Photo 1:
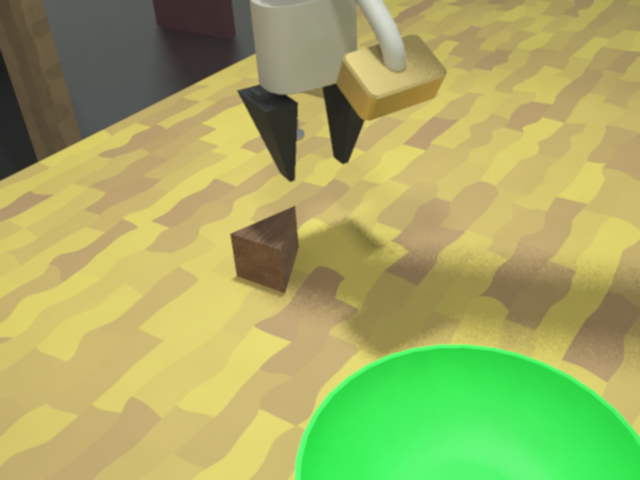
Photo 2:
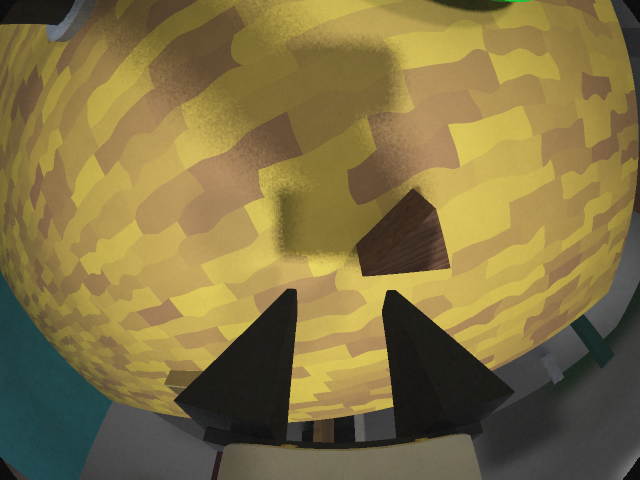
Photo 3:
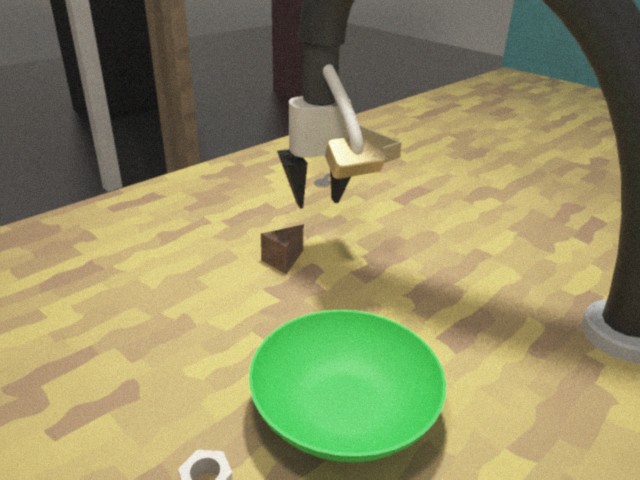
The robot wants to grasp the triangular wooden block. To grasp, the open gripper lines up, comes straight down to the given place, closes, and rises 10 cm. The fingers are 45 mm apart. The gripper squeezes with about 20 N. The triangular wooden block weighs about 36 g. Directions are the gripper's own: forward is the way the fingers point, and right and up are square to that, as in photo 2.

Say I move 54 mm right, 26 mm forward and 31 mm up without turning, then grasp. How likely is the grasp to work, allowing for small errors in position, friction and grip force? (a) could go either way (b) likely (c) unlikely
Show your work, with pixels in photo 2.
Open fingertips: [399, 227] and [466, 230]
Their height above the table: 50 mm
Way in: clear.
Between the pads: nothing. They close 7 mm short of it.
Answer: c

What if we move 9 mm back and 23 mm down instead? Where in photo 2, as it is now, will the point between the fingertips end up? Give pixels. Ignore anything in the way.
[338, 342]

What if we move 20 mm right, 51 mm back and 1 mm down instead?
[399, 390]

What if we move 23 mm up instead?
[344, 264]
